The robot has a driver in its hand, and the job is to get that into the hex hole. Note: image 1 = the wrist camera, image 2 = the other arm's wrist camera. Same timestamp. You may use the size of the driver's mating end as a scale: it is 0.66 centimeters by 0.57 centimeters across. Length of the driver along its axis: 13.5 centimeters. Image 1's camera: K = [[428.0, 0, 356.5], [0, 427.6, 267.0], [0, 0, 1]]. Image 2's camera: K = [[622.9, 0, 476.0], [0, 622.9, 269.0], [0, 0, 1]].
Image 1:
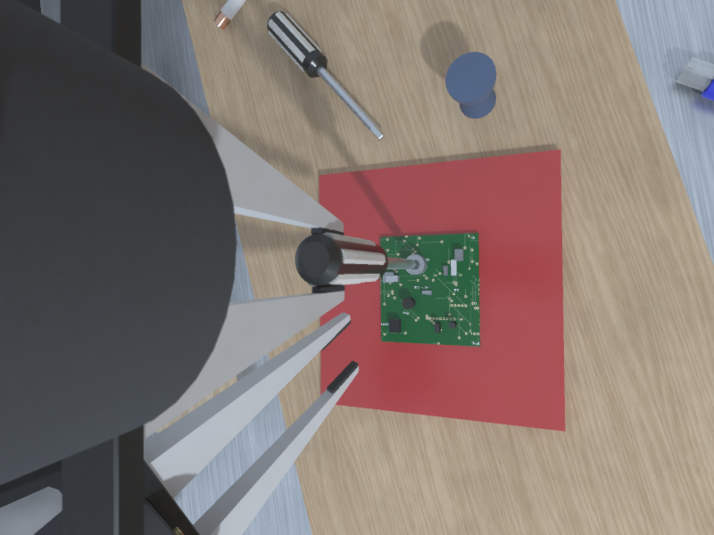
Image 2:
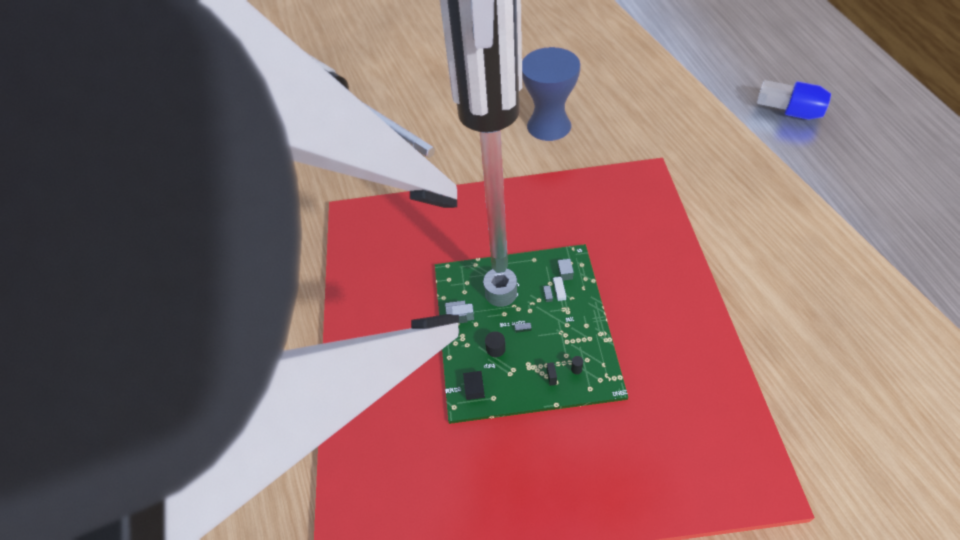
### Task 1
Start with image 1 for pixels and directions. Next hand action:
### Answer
It's lined up and straight, so guide it straight in.
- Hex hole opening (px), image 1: (414, 264)
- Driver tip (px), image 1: (411, 264)
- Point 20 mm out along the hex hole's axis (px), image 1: (406, 264)
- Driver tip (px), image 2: (499, 267)
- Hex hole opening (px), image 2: (500, 280)
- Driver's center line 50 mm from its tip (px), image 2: (493, 178)
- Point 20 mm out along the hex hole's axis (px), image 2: (497, 250)
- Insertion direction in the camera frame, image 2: [0.08, 0.60, 0.80]
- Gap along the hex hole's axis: 9 mm
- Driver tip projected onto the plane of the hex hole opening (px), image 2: (500, 280)
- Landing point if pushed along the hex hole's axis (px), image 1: (414, 264)
